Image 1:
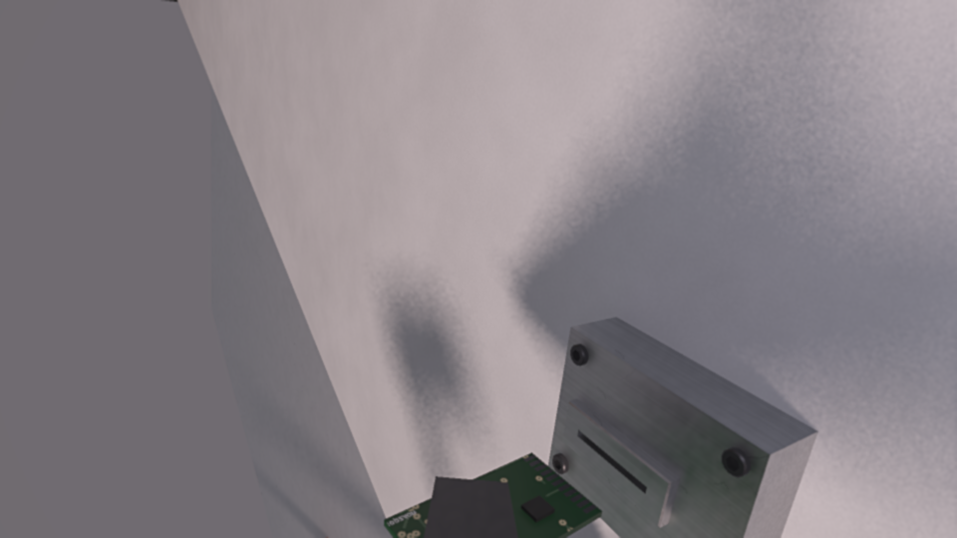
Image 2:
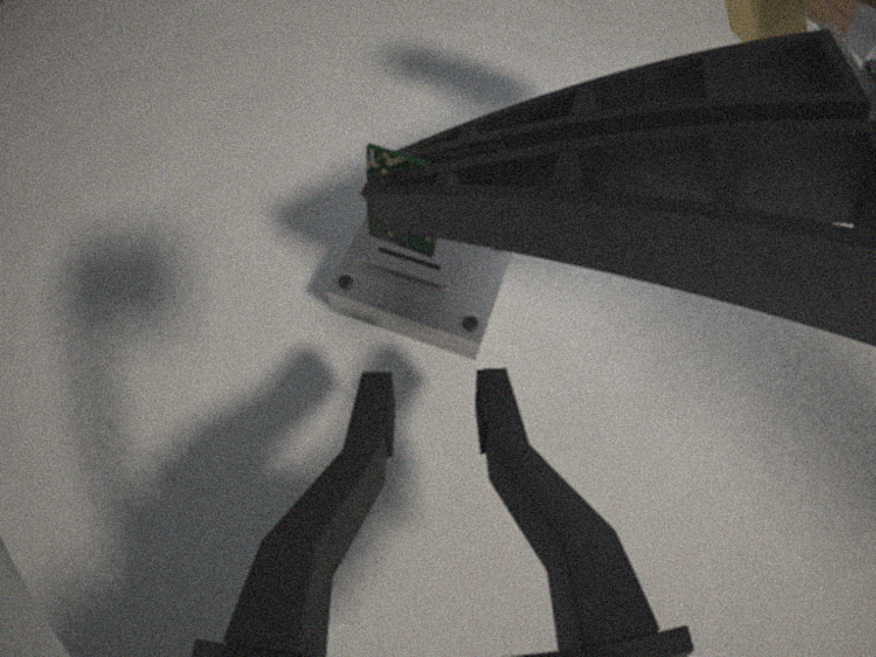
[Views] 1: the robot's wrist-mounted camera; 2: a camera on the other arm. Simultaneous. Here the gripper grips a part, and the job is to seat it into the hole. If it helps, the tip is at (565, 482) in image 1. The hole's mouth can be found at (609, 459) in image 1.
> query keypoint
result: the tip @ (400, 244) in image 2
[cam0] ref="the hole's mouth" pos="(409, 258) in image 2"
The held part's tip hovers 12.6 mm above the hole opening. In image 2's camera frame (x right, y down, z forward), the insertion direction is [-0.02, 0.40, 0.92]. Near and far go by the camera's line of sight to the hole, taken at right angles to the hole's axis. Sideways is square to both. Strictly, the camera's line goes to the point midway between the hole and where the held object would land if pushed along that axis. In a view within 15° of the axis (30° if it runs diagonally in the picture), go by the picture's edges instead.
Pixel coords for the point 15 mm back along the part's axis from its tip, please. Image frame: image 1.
(518, 506)
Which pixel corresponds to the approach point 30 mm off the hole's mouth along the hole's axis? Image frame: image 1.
(511, 499)
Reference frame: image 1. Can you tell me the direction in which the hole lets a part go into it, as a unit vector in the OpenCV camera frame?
[0.84, -0.11, 0.53]
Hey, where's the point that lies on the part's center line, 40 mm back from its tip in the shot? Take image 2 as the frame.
(408, 164)
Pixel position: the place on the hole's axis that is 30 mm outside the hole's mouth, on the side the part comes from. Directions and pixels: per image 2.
(406, 206)
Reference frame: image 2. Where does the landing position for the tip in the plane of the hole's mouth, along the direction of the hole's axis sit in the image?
(402, 264)
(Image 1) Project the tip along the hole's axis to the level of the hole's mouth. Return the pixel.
(603, 466)
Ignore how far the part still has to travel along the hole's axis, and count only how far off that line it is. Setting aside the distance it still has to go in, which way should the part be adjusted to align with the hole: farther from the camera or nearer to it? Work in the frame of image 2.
Farther
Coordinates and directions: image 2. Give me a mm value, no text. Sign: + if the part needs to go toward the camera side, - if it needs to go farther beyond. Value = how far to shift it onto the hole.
-2.3
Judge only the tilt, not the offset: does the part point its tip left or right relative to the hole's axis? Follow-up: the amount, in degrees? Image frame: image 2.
left, 5°
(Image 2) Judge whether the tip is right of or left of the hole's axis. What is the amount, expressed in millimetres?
left, 2.7 mm
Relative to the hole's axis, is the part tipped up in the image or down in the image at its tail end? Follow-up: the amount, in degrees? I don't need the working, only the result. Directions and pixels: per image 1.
down, 4°
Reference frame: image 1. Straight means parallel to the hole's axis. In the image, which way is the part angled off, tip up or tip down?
Tip up
